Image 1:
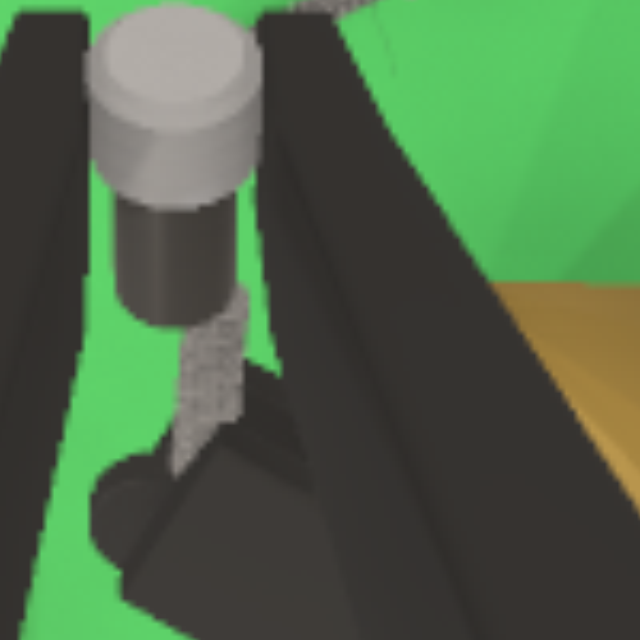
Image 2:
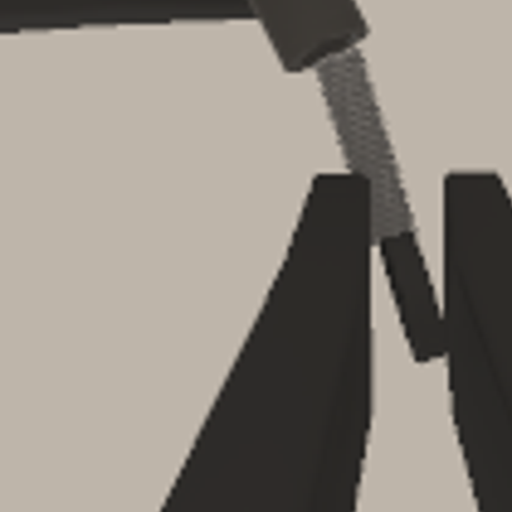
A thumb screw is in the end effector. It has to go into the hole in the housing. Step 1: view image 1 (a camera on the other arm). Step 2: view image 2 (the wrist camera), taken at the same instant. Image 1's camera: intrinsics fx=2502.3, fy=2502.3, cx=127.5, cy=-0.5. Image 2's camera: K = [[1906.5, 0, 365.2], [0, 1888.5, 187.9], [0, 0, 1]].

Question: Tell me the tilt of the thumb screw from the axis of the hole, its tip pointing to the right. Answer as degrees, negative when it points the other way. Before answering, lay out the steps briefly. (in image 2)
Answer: Tip at [337, 57]
20 mm back along its center line: [401, 259]
If it were straight, that would be at [435, 245]
The difference has a component of 36.3 px to the left
At about 10.86 px/mm, that's 36.3 / 10.86 = 3.3 mm
Its back end leans asin(3.3 / 20) = 9° that way, so its tip points to the right
So: 9
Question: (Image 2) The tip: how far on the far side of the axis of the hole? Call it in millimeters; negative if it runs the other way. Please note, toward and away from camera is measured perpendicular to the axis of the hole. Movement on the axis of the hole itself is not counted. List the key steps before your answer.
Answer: Image 2: tip at [337, 57], hole at [327, 50]
Image 1: tip at [218, 294], hole at [174, 281]
Let g be the gap along the axis, d the offset away from image 2's camera, and s the offset to the right in image 2
s ≈ 0.5 mm
In image 2 it looks 1.0 mm out along the axis: 0.97 g + 0.22 d = 1.0
In image 1 it looks 3.2 mm across the axis (right is positive): -0.99 d + 0.11 s = 3.2
Solving: g = 1.8 mm, d = -3.2 mm
So: -3.2
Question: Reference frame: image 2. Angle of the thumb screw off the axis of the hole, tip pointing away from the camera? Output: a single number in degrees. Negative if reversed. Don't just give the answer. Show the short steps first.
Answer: If it were straight, the thumb screw would be seen about 77° from end-on
It's seen about 80° from end-on
Its back end leans 80 - 77 = 3° further from the camera, so its tip points nearer to the camera
So: -3
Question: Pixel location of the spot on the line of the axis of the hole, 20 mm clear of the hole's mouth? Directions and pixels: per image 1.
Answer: [175, 443]
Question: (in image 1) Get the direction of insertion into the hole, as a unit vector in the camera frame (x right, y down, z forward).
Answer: [-0.01, -0.72, -0.69]
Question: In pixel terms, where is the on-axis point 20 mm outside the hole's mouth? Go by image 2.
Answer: [422, 234]
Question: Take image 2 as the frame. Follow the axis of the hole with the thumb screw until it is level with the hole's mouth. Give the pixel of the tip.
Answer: [329, 41]
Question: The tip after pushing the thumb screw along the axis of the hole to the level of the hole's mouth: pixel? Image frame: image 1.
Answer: [218, 279]
